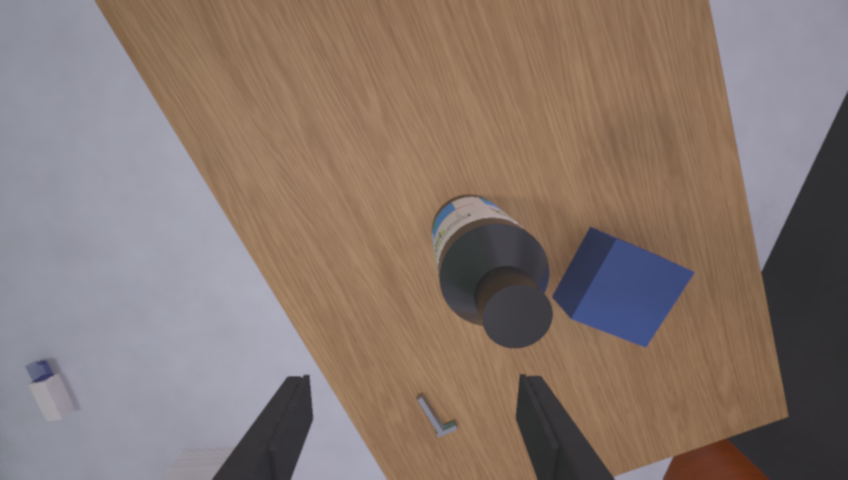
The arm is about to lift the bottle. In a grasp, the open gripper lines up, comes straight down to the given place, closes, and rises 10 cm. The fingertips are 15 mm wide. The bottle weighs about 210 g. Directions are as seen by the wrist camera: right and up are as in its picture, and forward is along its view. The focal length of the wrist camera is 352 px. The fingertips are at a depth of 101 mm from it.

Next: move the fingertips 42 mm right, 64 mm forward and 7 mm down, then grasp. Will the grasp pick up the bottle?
No

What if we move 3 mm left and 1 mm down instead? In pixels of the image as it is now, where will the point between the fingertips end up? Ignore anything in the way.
[403, 398]

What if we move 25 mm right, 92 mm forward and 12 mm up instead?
[464, 299]
